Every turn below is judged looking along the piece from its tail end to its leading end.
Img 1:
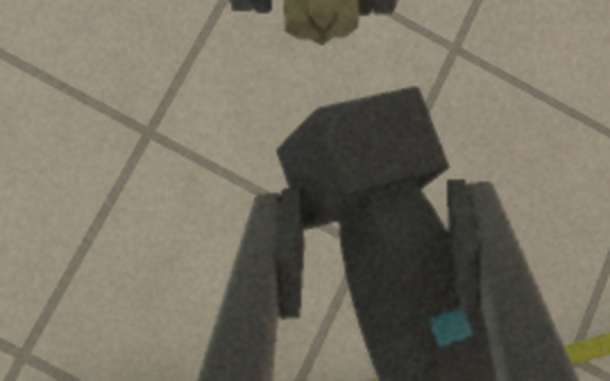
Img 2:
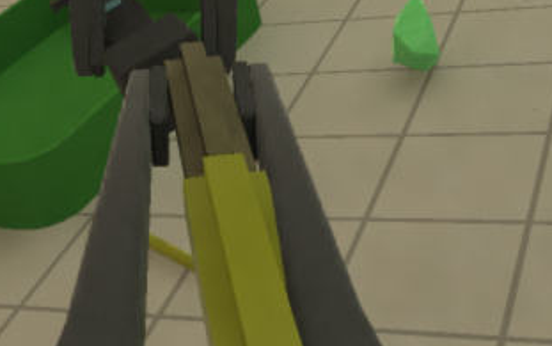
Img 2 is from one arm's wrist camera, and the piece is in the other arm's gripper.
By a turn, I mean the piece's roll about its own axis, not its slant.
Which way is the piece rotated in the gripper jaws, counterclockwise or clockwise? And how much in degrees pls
Clockwise, 25.4°

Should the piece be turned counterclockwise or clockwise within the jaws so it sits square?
Counterclockwise
